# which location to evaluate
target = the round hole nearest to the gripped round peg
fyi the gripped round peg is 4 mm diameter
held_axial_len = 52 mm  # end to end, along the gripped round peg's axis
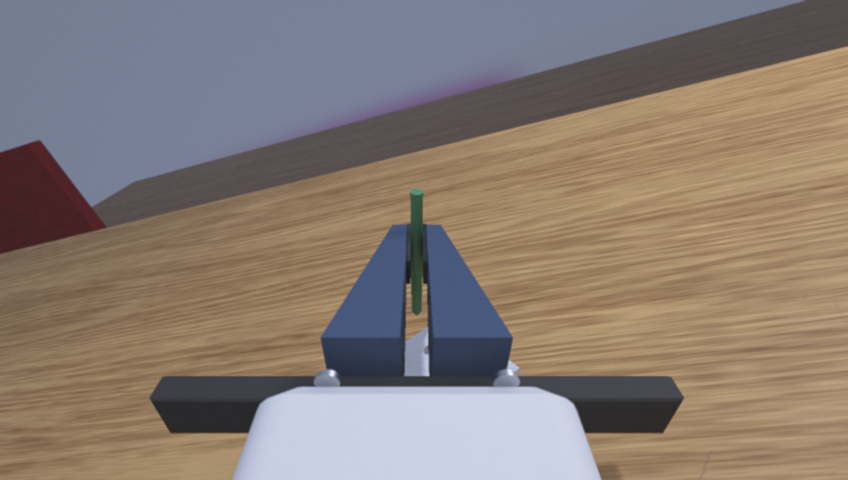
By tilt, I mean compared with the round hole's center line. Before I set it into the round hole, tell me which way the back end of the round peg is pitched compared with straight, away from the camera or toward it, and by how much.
Toward the camera by 7°

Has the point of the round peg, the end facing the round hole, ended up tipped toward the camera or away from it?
Away from it

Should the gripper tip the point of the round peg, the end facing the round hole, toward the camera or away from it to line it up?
Toward the camera

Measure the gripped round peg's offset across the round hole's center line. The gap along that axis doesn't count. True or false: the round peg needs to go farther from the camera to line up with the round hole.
False

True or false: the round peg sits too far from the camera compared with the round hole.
True

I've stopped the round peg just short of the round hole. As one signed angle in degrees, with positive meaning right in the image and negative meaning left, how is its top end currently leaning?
14°

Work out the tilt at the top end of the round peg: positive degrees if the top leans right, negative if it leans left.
+14°

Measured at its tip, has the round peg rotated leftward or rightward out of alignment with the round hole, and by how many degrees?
Leftward, 14°
